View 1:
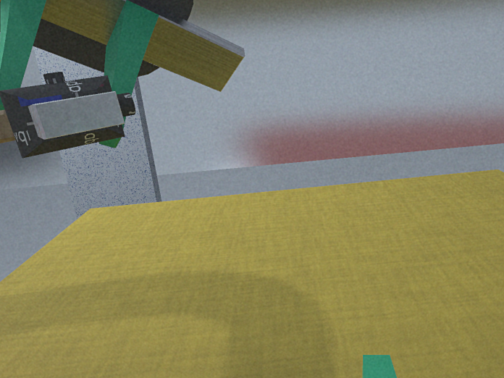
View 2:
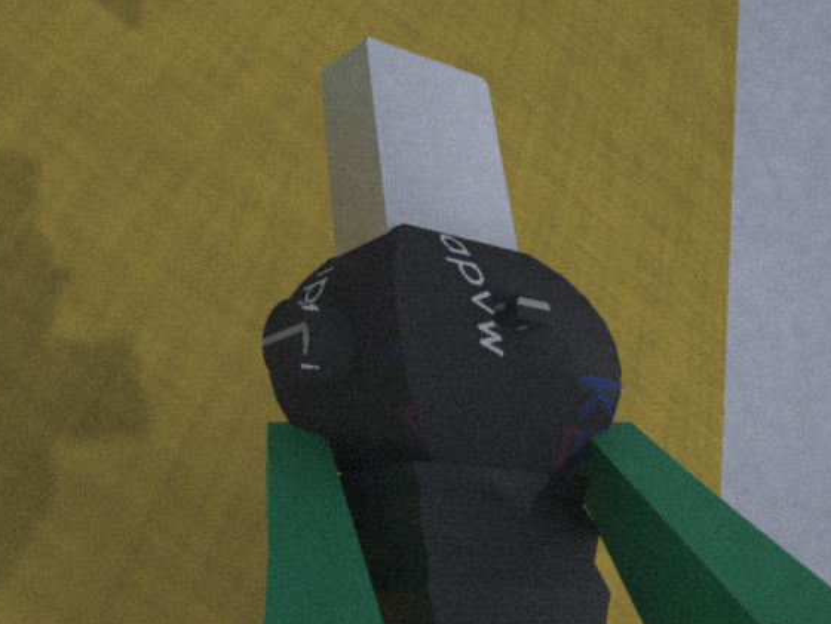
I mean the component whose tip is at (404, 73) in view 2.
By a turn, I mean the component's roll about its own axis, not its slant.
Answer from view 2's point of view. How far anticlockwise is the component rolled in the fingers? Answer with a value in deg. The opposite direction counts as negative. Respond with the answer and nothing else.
-30.7
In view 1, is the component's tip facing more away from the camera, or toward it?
toward
